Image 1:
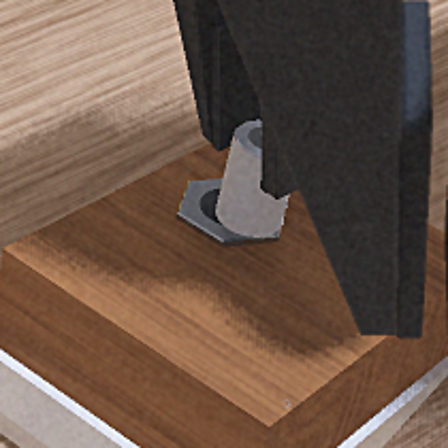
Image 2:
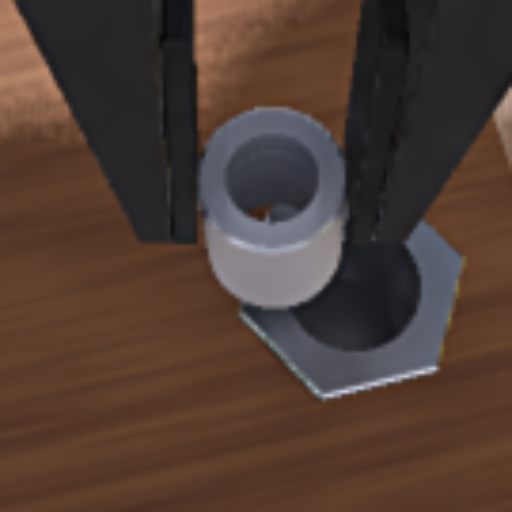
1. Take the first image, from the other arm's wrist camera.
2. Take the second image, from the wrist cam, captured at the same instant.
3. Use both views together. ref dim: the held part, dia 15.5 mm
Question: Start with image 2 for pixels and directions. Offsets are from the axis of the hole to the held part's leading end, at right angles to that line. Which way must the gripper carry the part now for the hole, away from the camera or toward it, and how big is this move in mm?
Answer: Toward the camera, 1.4 mm.

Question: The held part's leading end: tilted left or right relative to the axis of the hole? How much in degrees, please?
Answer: 2 degrees right

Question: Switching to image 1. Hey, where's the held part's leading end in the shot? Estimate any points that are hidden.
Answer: [248, 216]

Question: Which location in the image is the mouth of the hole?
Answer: [233, 207]

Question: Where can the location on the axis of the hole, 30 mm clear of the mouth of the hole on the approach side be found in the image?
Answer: [253, 101]

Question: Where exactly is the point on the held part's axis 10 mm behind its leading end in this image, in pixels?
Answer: [257, 182]

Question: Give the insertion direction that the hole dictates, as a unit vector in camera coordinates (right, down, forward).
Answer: [-0.21, 0.78, 0.58]

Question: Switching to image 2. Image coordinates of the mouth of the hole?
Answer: [353, 285]

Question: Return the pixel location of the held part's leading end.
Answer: [274, 242]

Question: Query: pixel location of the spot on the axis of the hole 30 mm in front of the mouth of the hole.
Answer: [381, 198]

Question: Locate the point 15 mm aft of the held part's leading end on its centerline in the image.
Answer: [273, 200]

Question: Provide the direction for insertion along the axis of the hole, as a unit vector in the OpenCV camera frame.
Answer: [0.00, 0.36, 0.93]

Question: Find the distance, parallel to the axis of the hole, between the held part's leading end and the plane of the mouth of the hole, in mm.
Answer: 5.0 mm

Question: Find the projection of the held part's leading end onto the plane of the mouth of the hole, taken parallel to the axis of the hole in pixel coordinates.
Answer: [273, 255]

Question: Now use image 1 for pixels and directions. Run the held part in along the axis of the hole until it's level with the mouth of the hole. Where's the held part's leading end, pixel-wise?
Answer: [245, 233]

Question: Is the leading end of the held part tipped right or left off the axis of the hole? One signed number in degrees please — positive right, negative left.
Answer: -3

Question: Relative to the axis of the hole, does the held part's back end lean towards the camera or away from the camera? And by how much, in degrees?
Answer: 1 degree towards
